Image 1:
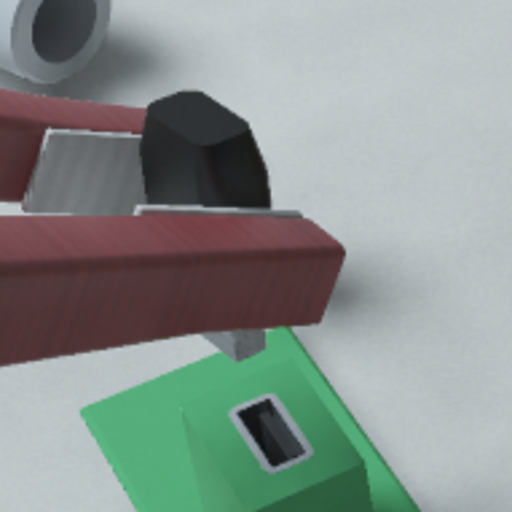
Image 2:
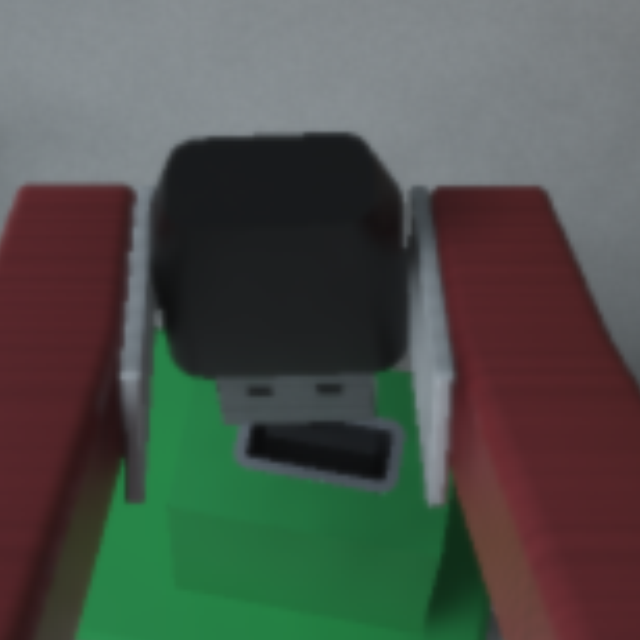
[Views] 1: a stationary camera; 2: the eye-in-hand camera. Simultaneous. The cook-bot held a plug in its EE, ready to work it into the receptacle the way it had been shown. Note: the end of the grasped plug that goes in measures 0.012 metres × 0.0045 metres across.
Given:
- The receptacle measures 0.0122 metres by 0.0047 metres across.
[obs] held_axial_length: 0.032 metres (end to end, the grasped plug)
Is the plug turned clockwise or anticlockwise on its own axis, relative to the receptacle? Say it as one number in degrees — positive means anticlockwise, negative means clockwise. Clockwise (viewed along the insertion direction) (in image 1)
11
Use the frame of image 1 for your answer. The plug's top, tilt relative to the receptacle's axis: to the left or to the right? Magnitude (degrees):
3° right
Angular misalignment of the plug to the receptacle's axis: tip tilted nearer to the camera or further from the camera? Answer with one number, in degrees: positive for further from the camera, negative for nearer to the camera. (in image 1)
-7
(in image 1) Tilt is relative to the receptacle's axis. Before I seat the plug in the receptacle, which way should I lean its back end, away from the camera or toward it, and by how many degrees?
Toward the camera, by 7 degrees.
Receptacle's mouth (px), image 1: x=270, y=432
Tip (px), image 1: x=226, y=337
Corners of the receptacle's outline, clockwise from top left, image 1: x=235, y=412, x=269, y=398, x=306, y=453, x=272, y=468
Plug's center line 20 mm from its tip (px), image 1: x=208, y=200
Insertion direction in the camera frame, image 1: [0.01, 0.81, 0.58]
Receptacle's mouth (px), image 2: x=319, y=444
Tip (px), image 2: x=299, y=398
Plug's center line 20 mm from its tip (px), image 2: x=281, y=268
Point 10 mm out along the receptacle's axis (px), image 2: x=323, y=401
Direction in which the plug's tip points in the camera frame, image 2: [0.09, 0.57, 0.81]
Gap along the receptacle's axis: 16.7 mm
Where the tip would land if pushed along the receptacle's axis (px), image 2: x=294, y=469
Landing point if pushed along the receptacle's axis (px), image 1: x=246, y=433
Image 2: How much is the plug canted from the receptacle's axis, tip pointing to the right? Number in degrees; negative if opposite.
5
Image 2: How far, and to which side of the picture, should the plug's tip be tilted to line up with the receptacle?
5° to the left
